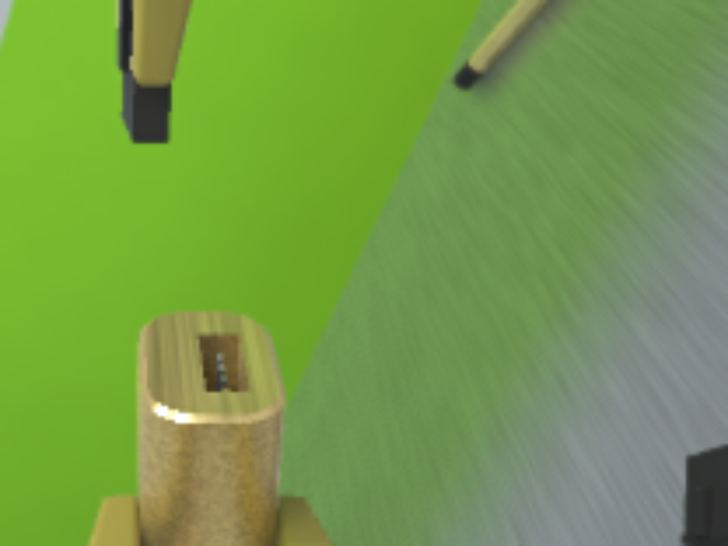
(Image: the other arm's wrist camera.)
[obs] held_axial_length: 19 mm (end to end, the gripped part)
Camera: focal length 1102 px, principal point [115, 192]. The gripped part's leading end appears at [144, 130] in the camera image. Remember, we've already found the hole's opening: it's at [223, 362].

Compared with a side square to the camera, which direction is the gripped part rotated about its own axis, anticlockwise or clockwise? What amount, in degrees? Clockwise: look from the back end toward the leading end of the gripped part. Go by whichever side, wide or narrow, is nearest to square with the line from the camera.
Anticlockwise, 8 deg
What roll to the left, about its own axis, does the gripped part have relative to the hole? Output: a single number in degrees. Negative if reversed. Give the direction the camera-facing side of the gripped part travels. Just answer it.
-6
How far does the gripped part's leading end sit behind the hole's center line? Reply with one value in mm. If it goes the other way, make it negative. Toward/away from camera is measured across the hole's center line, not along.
27.4
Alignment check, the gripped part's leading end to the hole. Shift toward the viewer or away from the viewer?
Toward
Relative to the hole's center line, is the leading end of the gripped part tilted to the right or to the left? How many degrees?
Left, 2 deg
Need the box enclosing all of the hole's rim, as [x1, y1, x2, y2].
[198, 335, 250, 392]
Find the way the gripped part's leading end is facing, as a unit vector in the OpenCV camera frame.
[-0.03, 0.95, 0.32]
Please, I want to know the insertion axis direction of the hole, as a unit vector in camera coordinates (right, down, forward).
[0.00, 0.92, 0.39]
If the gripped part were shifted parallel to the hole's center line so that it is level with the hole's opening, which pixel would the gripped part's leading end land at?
[142, 260]
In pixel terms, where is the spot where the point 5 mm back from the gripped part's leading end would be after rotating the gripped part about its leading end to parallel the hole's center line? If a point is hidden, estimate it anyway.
[144, 96]
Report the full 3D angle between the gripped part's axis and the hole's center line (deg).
5 deg
